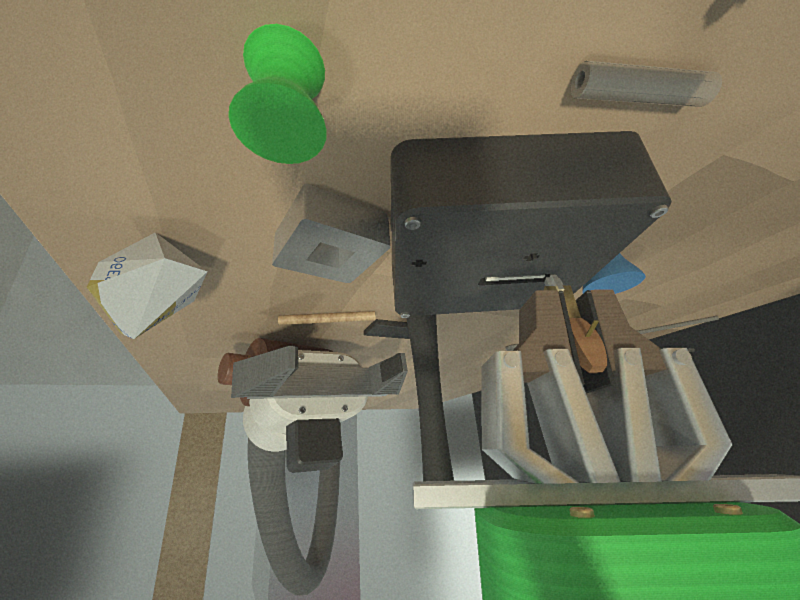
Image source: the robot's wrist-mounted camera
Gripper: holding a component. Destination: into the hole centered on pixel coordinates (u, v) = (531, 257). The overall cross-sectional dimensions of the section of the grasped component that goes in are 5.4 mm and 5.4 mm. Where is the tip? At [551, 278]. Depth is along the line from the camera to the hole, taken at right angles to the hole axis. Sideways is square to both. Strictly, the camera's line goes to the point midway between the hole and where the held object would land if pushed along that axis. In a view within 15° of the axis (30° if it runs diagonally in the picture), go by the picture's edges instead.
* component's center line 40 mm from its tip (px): [596, 367]
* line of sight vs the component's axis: 47°
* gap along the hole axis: 14.8 mm
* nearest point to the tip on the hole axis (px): [539, 289]
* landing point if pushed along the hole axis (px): [541, 245]

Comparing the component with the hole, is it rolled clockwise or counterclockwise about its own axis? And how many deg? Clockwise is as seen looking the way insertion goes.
Can't tell exactly from this view: somewhere between 25° clockwise and 5° counterclockwise. I'd look again from closer, or from another side.

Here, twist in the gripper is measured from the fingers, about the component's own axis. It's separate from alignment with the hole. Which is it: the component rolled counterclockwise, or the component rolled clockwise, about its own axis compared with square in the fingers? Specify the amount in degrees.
Can't tell exactly from this view: probably between 26° clockwise and 5° counterclockwise. I'd look again from closer, or from another side.

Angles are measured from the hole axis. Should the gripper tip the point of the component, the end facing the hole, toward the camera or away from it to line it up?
Toward the camera

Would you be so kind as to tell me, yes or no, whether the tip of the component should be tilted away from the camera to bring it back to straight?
No

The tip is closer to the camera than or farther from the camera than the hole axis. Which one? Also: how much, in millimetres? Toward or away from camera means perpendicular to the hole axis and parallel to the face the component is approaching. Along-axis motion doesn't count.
closer, 7.3 mm

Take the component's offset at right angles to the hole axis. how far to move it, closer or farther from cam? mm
farther, 7.3 mm

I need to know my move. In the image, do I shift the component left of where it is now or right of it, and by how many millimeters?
Left of it, 4.9 mm

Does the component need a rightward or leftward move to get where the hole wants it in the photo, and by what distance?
Leftward, 4.9 mm

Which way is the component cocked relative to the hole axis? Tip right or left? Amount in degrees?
left, 7°

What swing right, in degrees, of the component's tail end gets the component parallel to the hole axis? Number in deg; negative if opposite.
-7
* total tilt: 21°
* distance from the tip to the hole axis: 8.8 mm
